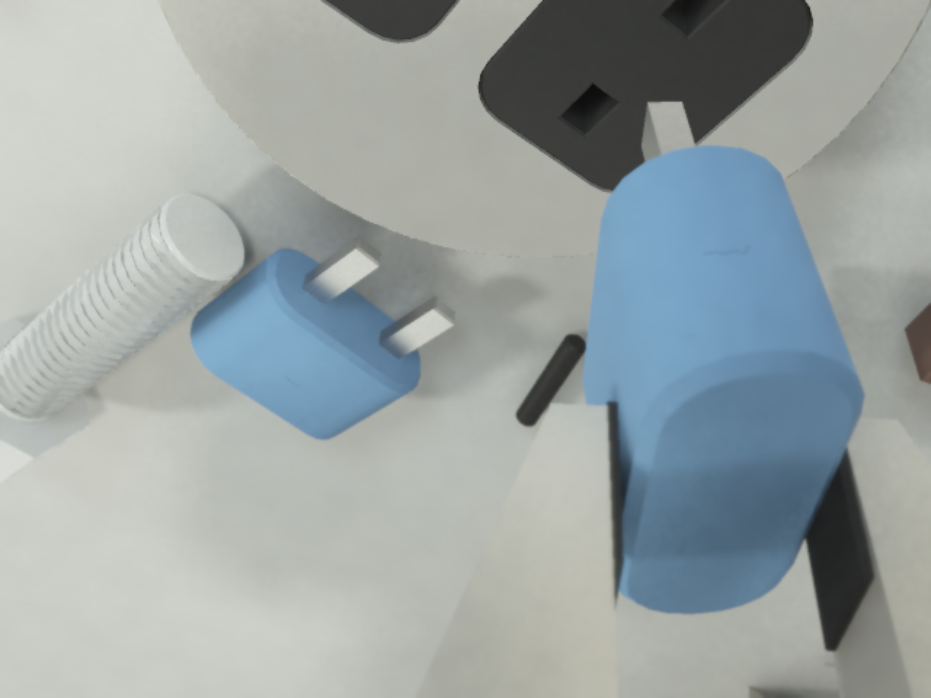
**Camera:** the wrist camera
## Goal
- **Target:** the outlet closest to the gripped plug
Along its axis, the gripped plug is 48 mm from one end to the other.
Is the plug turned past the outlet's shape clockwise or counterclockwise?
counterclockwise
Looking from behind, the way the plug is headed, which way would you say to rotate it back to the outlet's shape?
Clockwise.
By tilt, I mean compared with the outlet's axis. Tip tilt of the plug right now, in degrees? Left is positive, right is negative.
+6°
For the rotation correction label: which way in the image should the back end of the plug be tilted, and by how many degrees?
Left, 6°
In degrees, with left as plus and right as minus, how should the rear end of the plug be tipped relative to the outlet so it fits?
+6°
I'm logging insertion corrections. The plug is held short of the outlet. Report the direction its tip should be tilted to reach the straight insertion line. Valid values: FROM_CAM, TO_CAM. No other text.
FROM_CAM
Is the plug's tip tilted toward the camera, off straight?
Yes.
